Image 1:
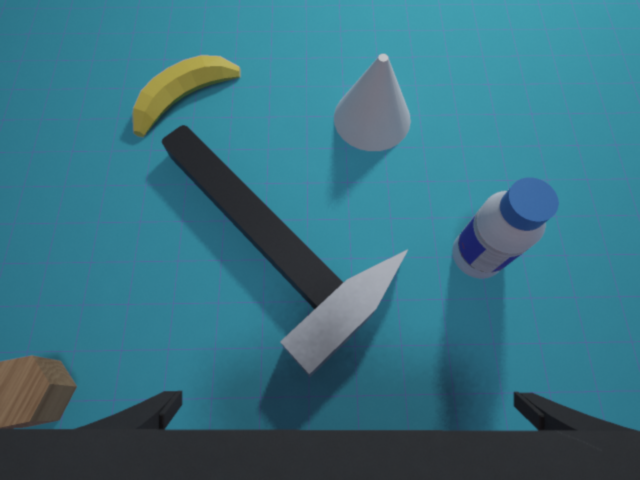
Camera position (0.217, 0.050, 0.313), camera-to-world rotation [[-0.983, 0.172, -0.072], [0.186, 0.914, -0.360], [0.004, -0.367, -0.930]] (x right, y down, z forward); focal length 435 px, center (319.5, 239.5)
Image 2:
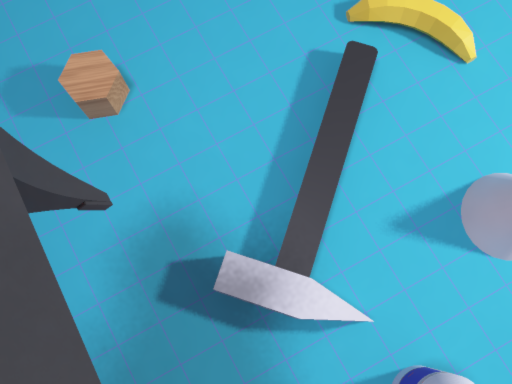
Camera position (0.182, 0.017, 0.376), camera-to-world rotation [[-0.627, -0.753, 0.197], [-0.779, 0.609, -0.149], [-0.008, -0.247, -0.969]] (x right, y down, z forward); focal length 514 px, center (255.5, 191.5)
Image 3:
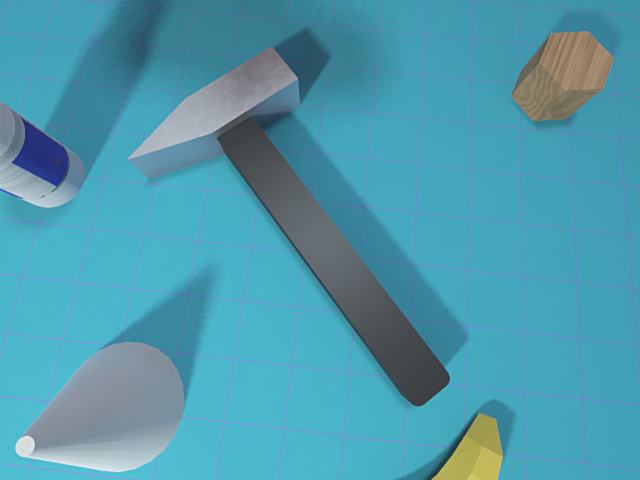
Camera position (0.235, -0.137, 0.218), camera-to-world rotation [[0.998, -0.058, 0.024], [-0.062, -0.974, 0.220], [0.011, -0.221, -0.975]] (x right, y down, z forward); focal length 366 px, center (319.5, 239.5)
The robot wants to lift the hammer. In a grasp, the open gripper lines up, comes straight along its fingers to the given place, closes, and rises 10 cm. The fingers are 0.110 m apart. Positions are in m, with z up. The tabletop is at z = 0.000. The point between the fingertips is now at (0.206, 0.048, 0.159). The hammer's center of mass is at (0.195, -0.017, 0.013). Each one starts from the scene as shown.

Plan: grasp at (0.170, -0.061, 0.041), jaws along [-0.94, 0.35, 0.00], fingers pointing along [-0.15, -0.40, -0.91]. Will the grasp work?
No

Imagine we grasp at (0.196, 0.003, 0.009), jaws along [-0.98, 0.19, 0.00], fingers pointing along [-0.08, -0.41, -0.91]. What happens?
It swings in the fingers, since they grip too far from its center of mass.
